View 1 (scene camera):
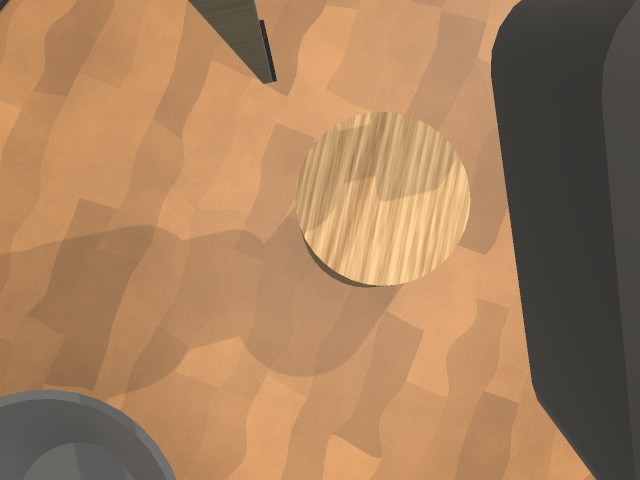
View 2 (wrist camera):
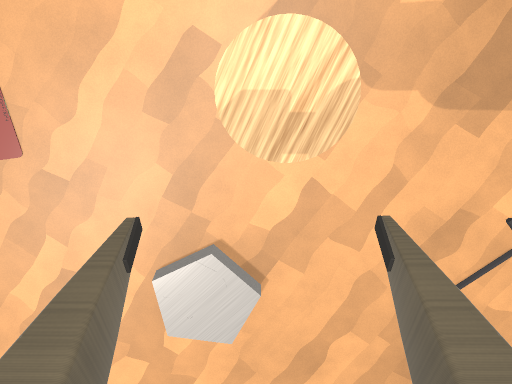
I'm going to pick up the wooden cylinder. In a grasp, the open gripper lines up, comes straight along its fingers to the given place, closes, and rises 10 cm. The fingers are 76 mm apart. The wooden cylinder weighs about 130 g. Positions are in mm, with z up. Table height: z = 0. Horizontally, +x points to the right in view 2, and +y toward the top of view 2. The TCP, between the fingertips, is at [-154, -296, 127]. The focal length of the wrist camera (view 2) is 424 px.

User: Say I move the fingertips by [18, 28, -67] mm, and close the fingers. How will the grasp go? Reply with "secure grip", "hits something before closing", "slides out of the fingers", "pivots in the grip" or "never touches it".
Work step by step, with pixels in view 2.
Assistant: Open fingertips: [213, 102] and [383, 101]
Their height above the table: 60 mm
Way in: clear.
The fingers overlap it by 22 mm from their tips.
Width at the pads: 56 mm
Once gripped, the pads press on it about 10° from head-on.
Weight: about 130 g
Center of mass: [282, 81]
The pads can hold that.
Answer: secure grip

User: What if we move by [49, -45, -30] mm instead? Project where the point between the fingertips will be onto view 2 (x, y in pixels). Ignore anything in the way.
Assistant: [372, 287]

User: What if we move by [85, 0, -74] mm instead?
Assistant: [433, 157]

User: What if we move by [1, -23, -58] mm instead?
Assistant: [260, 214]

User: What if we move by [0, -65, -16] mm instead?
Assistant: [257, 348]
